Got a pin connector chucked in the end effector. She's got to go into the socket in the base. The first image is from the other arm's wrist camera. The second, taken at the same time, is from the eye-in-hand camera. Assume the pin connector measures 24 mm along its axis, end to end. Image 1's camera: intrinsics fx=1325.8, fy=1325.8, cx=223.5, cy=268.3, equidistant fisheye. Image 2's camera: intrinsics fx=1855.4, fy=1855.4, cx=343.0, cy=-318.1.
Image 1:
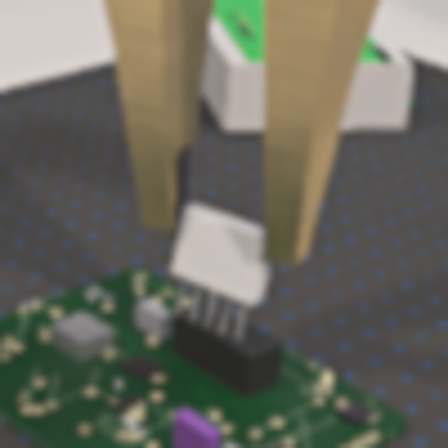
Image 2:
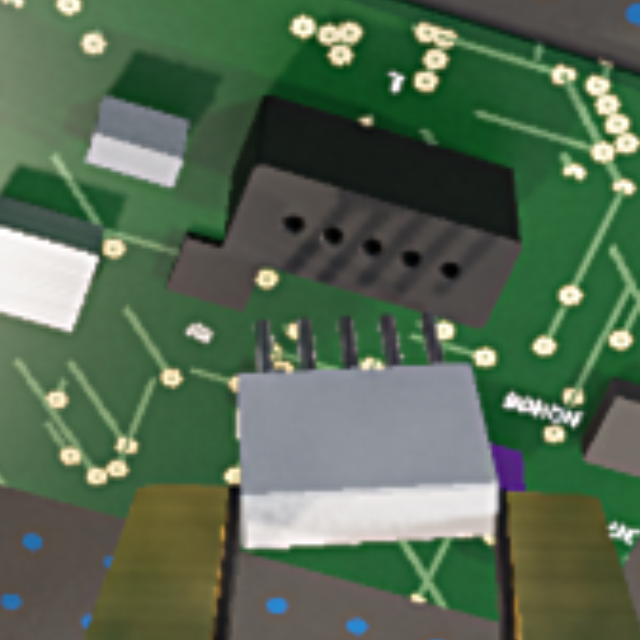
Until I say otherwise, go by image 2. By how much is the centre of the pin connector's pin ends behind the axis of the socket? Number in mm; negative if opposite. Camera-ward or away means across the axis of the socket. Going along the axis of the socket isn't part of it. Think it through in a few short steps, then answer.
Image 2: leading end at (345,322), socket at (371,248)
Image 1: leading end at (207,325), socket at (228,326)
Let g be the gap along the axis, d the offset away from image 2's camera, and s the offset to the right in image 2
s ≈ -2.1 mm
In image 2 it looks 6.0 mm out along the axis: 0.63 g + 0.77 d + 0.01 s = 6.0
In image 1 it looks 0.0 mm out along the axis: 0.86 g - 0.46 d - 0.21 s = 0.0
Solving: g = 2.6 mm, d = 5.7 mm
Final answer: 5.7

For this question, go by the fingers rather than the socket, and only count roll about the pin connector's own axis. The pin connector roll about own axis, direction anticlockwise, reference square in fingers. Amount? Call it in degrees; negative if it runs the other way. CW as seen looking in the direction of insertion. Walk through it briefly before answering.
Across its leading end, its midline runs from (254,326) to (435,318)
Square in the fingers, that would run from (254,326) to (435,318)
So it's rolled about 0°
Final answer: 0

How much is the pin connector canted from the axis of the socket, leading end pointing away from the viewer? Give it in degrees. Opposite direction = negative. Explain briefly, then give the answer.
Leading end at (345,322)
20 mm back along its center line: (366,484)
If it were straight, that would be at (339,510)
The difference has a component of 24.0 px toward the viewer
At about 10.21 px/mm, that's 24.0 / 10.21 = 2.4 mm
Its back end leans asin(2.4 / 20) = 7° that way, so its leading end points away from the viewer
Final answer: 7

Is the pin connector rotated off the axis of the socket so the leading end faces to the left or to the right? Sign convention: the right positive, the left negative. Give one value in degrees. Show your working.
Leading end at (345,322)
20 mm back along its center line: (366,484)
If it were straight, that would be at (339,510)
The difference has a component of 26.1 px to the right
At about 13.47 px/mm, that's 26.1 / 13.47 = 1.9 mm
Its back end leans asin(1.9 / 20) = 5° that way, so its leading end points to the left
Final answer: -5

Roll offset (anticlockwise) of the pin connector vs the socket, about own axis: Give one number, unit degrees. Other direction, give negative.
19

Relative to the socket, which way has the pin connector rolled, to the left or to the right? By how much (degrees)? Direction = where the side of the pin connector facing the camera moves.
19° left
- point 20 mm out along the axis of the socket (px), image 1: (234,241)
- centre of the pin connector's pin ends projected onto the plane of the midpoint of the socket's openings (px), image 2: (345,302)
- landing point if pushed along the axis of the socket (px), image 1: (206,335)

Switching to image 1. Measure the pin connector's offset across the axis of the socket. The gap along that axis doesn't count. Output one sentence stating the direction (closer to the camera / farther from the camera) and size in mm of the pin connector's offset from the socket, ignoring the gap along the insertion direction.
The pin connector is 4.3 mm closer to the camera.

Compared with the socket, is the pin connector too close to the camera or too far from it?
Too close

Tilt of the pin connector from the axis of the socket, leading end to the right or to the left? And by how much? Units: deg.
8° left

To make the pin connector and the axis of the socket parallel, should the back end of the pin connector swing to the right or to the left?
left
